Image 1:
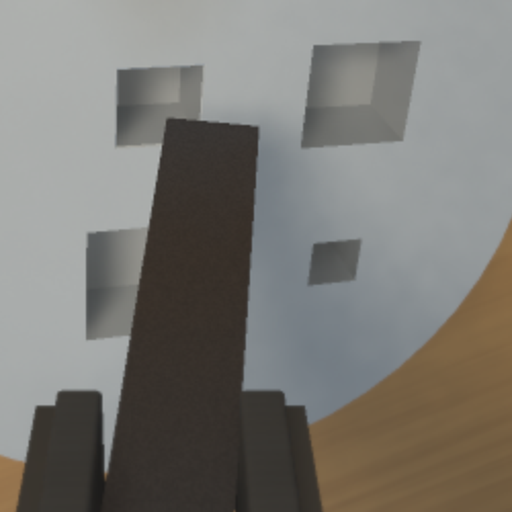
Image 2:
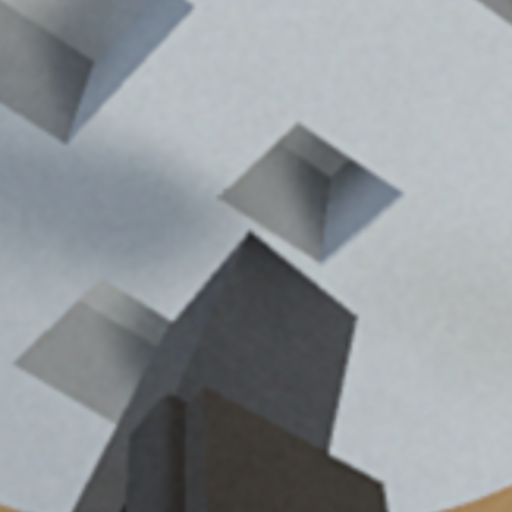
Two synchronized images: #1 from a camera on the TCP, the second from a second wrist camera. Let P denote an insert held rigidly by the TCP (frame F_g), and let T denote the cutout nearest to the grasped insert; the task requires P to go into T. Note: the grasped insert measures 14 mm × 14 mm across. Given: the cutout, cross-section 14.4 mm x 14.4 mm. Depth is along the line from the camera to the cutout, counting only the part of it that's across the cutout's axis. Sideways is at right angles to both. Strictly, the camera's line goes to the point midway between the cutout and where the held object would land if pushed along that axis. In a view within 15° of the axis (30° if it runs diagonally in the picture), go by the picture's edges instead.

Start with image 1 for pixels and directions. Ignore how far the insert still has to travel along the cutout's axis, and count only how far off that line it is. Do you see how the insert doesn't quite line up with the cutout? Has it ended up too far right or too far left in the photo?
It's ended up too far right.

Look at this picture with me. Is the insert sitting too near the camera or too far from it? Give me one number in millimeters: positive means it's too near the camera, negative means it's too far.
-3 mm

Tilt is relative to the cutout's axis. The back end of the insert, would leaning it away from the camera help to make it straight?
No

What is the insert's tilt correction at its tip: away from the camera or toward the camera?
The tip needs 7.2° away from the camera.

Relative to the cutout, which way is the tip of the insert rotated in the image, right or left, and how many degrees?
Right, 23.1 degrees

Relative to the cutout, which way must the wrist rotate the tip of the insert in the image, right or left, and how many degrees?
Left, 23.1 degrees

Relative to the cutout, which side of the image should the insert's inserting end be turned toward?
Left
